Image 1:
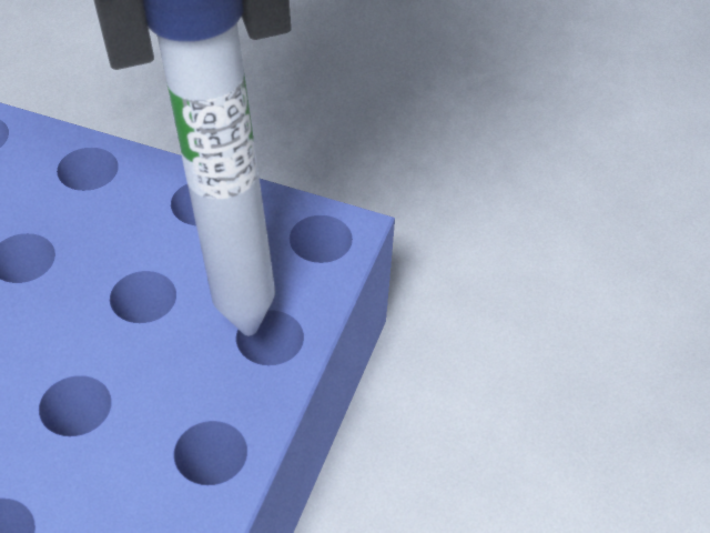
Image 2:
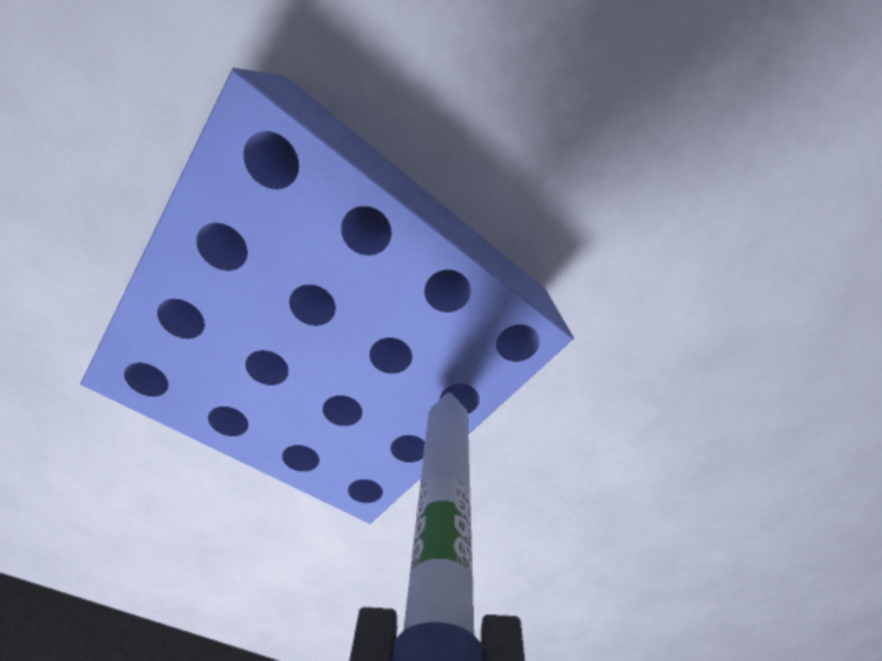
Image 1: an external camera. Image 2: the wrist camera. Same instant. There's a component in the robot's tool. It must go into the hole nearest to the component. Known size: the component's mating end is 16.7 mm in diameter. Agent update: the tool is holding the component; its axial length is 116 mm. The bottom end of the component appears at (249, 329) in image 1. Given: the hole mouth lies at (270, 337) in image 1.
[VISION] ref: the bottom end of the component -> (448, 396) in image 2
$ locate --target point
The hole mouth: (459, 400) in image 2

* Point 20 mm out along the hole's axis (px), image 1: (267, 291)
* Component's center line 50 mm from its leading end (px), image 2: (445, 479)
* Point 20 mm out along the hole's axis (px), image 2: (461, 430)
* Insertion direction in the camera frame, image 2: [-0.01, -0.48, 0.88]
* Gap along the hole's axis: 1.5 mm
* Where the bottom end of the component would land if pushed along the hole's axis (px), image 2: (448, 394)
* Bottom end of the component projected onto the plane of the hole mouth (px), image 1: (249, 332)
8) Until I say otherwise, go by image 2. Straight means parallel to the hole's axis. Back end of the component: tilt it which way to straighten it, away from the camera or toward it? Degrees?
Away from the camera, 4°
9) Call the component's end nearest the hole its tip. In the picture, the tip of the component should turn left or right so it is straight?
left
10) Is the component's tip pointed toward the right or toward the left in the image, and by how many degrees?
Toward the right, 3°
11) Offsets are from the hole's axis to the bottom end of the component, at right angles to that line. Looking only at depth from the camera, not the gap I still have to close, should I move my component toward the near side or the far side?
Toward the far side.
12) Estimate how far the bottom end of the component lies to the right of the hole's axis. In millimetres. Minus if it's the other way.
-4.7
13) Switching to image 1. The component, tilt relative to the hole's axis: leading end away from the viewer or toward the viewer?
Toward
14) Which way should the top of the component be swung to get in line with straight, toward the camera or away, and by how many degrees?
Toward the camera, 3°
